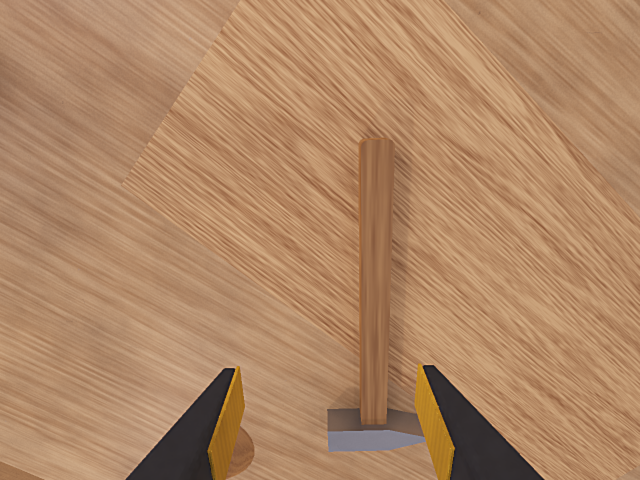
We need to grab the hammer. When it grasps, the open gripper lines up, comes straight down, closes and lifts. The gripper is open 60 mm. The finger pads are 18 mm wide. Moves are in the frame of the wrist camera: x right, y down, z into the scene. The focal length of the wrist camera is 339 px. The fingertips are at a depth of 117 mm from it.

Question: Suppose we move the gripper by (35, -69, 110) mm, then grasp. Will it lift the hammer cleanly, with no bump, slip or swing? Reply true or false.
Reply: false
